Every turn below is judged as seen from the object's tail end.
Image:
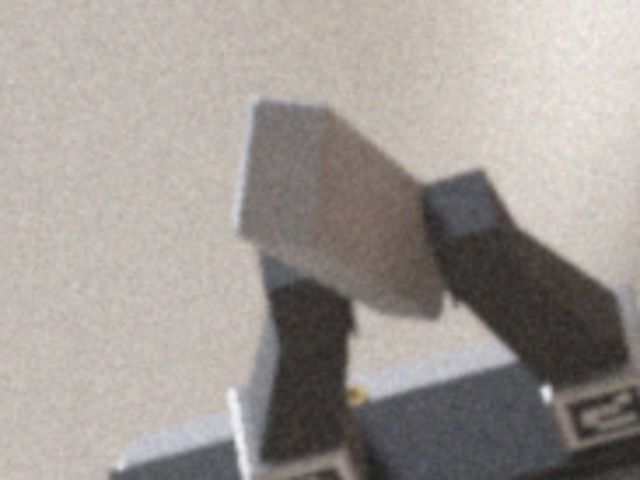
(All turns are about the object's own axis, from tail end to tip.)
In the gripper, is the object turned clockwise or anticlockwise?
Anticlockwise
